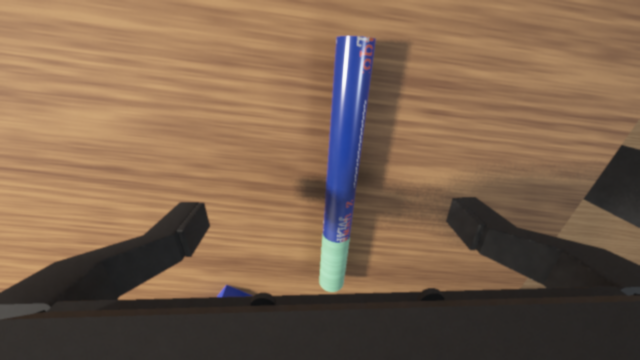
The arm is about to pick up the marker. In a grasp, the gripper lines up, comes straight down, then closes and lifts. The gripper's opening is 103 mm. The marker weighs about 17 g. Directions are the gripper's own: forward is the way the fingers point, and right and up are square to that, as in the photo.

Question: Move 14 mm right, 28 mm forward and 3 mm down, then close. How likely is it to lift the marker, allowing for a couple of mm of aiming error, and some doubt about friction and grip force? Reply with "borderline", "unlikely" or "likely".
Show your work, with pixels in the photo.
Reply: Open fingertips: [255, 188] and [445, 185]
Their height above the table: 7 mm
Way in: clear.
The fingers overlap it by 9 mm from their tips.
Width at the pads: 15 mm
Once gripped, the pads press on it head-on.
Weight: about 17 g
Center of mass: [340, 189], 1 mm horizontally from the middle of where it's gripped
The pads can hold that.
Answer: likely

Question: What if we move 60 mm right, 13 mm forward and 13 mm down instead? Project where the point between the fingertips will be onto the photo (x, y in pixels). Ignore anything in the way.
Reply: [446, 216]

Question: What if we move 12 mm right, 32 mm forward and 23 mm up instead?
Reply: [350, 137]
